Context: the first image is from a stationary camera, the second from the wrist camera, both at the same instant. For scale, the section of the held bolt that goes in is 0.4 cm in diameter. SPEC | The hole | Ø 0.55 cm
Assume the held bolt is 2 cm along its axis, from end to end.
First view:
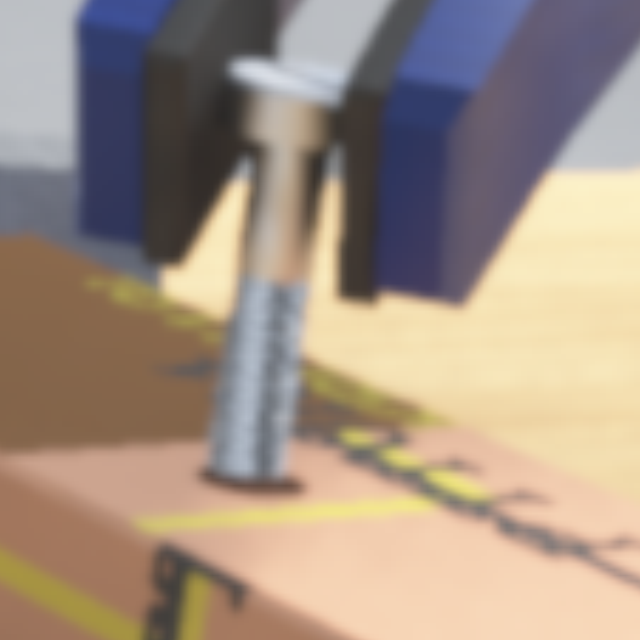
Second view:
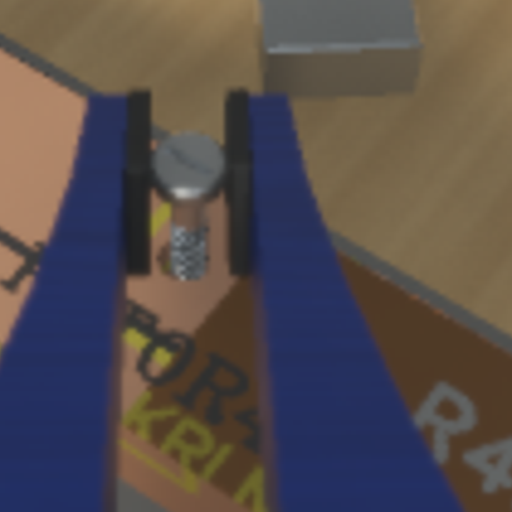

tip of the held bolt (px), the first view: (244, 470)
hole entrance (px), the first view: (251, 481)
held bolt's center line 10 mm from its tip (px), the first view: (273, 274)
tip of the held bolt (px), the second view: (189, 266)
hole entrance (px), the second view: (182, 258)
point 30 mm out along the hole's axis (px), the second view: (180, 89)
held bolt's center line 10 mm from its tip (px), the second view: (188, 215)
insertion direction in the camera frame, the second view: [-0.01, 0.58, 0.81]
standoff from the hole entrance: 0.2 mm
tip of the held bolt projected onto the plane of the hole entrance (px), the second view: (189, 266)
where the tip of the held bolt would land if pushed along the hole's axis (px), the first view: (244, 473)

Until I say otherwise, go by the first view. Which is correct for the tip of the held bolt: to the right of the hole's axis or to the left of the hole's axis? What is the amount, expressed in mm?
0.4 mm left

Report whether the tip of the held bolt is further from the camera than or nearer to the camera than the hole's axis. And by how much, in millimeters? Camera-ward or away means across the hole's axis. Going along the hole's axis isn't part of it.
1.2 mm further

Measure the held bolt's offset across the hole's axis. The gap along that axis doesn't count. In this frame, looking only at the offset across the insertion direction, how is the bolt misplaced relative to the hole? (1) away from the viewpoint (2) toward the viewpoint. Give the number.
1
